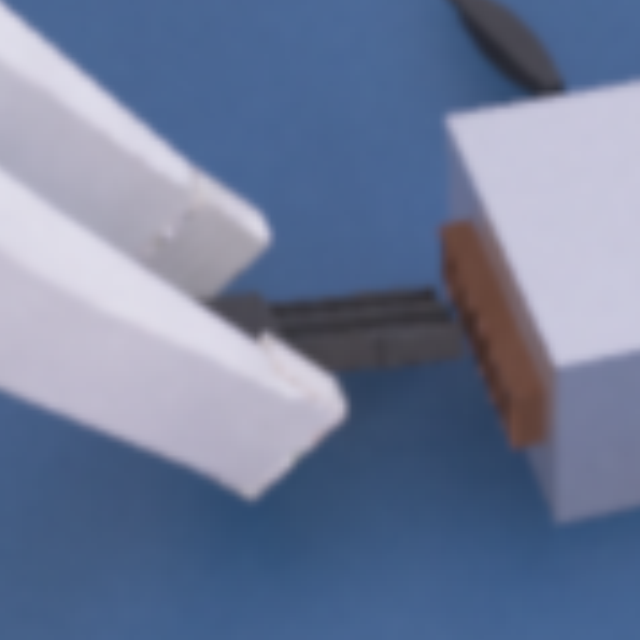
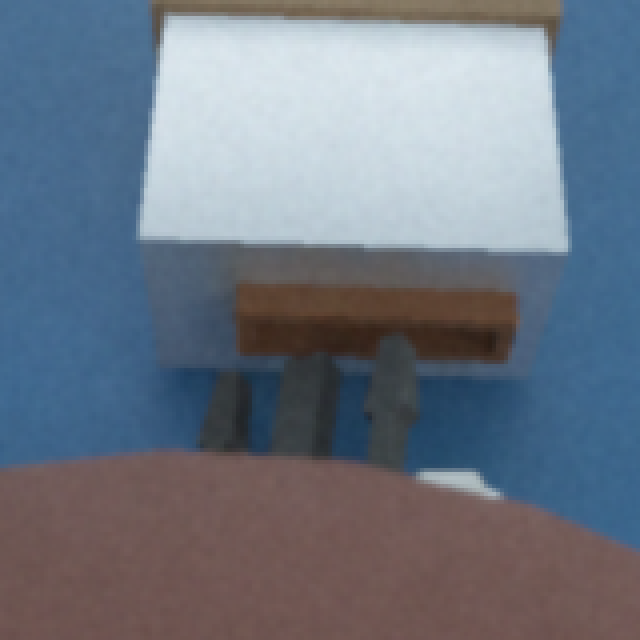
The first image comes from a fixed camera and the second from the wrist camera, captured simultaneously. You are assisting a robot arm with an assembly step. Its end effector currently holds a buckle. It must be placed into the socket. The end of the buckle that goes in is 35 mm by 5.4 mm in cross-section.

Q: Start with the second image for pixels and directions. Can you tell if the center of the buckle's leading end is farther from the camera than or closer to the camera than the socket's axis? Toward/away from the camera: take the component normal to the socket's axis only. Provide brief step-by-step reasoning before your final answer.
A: The second image: leading end at (314, 363), socket at (375, 339)
The first image: leading end at (448, 321), socket at (474, 335)
Let g be the gap along the axis, d the offset away from the second image's camera, and s the offset to the right in the second image
s ≈ -9.0 mm
In the second image it looks 3.6 mm out along the axis: 0.82 g + 0.57 d + 0.02 s = 3.6
In the first image it looks -2.9 mm across the axis (down is positive): 0.75 d + 0.66 s = -2.9
Solving: g = 1.8 mm, d = 4.1 mm
Final answer: farther
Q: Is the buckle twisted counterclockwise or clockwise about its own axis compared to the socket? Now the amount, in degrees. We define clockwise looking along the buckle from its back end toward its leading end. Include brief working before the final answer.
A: Across its leading end, its midline runs from (226, 382) to (409, 343)
Matched to the socket, that would run from (210, 351) to (419, 376)
So it's rolled about 30° counterclockwise
Final answer: counterclockwise, 30°
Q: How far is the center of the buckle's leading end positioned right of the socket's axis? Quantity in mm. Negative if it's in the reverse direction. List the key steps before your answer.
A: Leading end at (314, 363), socket at (375, 339)
Gap along the axis ≈ 1.8 mm
Pushed straight in, it lands at (314, 353)
Its miss has a component of 60.1 px left
Scale that way ≈ 6.7 px/mm
Offset = 60.1 / 6.7 = 9.0 mm
Final answer: -9.0
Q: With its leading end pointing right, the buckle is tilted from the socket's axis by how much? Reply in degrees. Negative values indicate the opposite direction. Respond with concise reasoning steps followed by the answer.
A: Leading end at (314, 363)
10 mm back along its center line: (305, 419)
If it were straight, that would be at (312, 421)
The difference has a component of 7.2 px left
At about 6.87 px/mm, that's 7.2 / 6.87 = 1.0 mm
Its back end leans asin(1.0 / 10) = 6° that way, so its leading end points right
Final answer: 6
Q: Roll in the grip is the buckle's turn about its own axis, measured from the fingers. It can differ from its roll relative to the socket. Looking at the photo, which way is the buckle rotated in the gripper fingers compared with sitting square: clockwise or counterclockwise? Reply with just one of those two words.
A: counterclockwise
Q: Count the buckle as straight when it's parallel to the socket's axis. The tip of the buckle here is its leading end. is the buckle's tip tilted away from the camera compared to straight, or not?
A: yes
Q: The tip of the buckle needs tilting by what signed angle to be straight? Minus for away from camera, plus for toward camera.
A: +2°
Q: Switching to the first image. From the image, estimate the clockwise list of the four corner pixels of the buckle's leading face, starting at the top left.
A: (433, 284), (462, 324), (464, 359), (436, 317)
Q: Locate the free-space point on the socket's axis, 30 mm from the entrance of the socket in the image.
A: (281, 373)
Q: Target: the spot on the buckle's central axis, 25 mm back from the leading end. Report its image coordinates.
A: (286, 337)
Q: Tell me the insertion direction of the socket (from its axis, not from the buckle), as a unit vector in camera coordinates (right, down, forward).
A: [0.93, -0.20, 0.31]
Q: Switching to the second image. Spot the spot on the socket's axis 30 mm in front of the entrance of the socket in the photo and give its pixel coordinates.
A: (375, 522)
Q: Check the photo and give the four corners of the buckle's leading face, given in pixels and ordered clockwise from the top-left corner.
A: (217, 372), (401, 332), (417, 354), (235, 391)
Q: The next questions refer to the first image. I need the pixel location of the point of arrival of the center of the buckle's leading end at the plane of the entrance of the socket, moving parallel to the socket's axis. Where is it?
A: (460, 318)
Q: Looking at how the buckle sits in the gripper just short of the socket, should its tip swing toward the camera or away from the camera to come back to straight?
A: Its tip should swing 3° away from the camera.
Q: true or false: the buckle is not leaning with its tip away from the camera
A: true
